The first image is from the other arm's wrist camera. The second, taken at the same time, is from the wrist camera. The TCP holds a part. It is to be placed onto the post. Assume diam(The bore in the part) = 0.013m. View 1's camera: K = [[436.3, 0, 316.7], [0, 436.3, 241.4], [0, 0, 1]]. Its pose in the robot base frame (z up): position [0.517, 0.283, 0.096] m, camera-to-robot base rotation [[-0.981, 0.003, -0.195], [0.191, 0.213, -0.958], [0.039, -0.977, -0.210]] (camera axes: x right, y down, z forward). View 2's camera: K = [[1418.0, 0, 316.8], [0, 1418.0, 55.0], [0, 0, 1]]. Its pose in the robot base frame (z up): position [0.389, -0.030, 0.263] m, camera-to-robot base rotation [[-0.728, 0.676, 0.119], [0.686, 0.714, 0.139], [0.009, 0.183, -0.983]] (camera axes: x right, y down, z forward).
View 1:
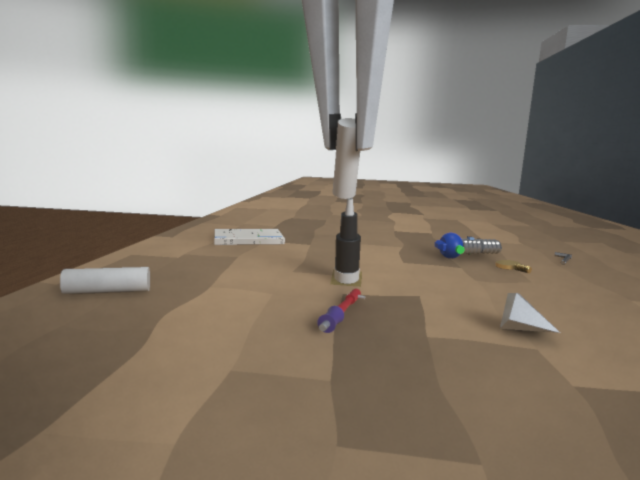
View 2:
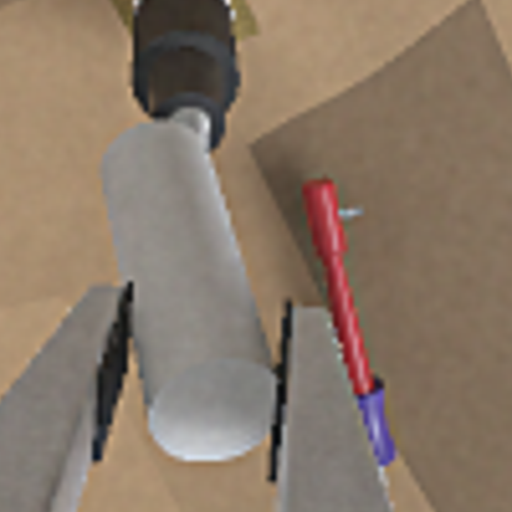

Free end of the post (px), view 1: [349, 198]
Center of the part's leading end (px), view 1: [343, 193]
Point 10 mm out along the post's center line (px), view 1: [350, 184]
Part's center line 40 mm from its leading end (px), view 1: [349, 137]
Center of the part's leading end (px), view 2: [154, 165]
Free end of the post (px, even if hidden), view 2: [190, 159]
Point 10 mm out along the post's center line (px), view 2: [192, 192]
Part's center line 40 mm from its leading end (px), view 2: [202, 353]
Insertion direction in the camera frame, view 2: [-0.11, -0.39, 0.92]
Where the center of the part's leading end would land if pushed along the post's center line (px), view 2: [154, 157]
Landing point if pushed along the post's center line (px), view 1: [343, 197]

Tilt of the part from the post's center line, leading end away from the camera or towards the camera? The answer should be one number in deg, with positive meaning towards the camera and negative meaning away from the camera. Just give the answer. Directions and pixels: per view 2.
7.5

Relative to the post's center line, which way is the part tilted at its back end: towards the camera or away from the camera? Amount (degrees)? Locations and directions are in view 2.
Away, 7.5°

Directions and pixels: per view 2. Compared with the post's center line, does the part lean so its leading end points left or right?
Left

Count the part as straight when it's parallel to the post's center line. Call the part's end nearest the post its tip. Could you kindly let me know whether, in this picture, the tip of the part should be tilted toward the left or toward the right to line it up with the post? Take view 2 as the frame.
The tip should be tilted toward the right.

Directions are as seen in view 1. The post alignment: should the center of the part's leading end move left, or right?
Right

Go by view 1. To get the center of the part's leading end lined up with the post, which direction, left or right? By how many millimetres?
Right, 4.3 mm
